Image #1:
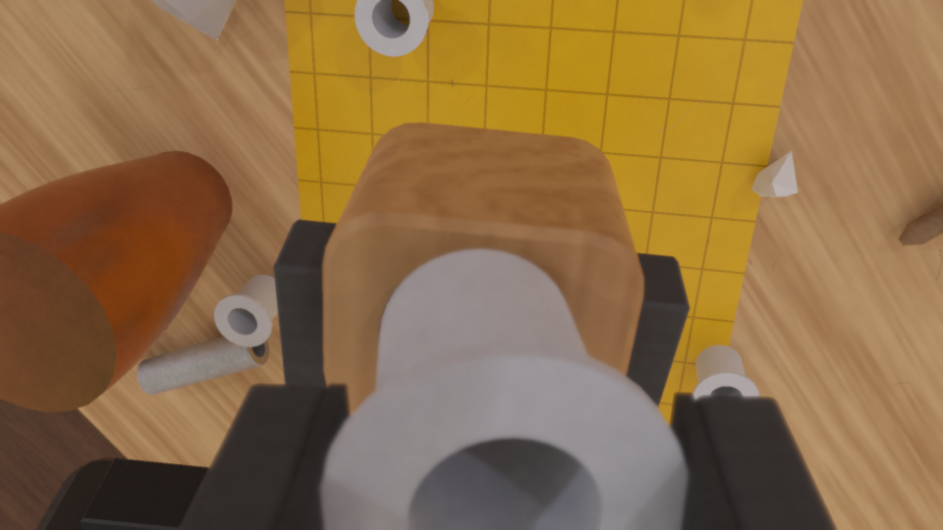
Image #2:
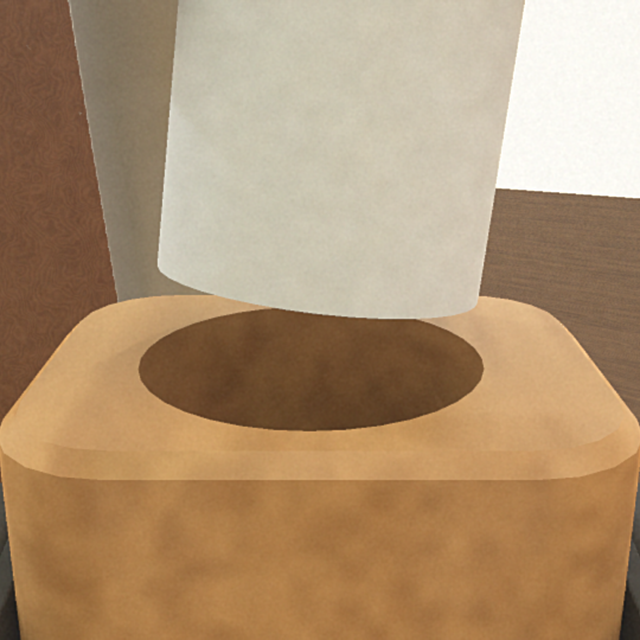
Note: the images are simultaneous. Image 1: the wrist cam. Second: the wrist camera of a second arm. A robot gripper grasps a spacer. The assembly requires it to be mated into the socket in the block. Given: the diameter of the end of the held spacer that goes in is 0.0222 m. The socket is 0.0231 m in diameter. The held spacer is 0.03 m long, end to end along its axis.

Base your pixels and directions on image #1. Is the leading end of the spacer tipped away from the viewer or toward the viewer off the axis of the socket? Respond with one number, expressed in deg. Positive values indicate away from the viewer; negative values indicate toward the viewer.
+5
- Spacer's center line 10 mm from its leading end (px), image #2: (335, 134)
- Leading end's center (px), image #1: (476, 337)
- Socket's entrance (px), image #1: (471, 341)
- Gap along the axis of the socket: 0.46 cm
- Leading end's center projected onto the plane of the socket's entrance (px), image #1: (478, 317)
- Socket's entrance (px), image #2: (311, 358)
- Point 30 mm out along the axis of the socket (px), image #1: (454, 528)
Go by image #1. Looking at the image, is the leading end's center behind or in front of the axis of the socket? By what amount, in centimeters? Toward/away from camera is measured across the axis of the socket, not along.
0.36 cm in front
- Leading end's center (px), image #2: (318, 279)
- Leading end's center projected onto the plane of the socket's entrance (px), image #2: (318, 340)
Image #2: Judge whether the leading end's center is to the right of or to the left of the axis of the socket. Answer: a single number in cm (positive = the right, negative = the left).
+0.05
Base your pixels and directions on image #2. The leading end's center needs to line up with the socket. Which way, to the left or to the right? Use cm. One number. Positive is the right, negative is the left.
-0.05
